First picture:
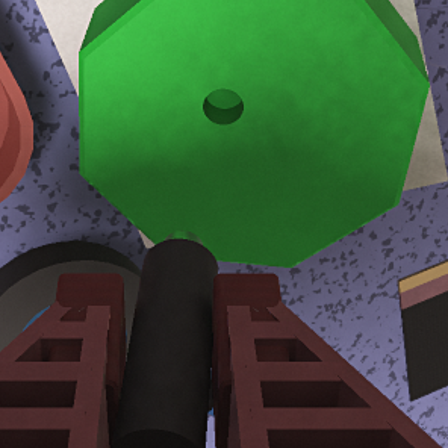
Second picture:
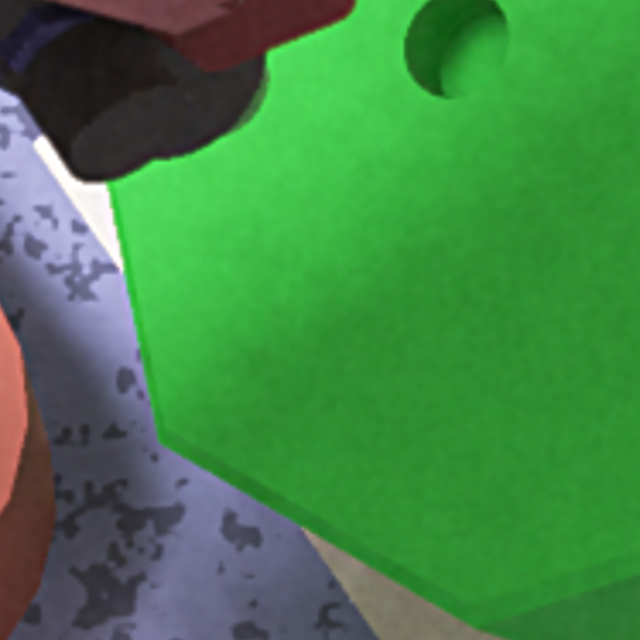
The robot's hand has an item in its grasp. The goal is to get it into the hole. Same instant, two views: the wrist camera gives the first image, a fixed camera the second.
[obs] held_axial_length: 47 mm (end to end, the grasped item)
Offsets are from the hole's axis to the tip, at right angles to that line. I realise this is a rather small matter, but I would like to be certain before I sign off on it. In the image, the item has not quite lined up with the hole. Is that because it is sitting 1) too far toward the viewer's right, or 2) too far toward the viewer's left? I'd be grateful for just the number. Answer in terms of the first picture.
2
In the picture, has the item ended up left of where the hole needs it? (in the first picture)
Yes
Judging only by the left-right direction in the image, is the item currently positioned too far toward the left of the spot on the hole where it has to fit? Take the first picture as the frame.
Yes
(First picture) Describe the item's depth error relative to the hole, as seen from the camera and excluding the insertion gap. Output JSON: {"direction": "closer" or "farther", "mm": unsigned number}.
{"direction": "farther", "mm": 10.2}
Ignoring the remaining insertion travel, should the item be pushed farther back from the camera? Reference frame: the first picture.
No.
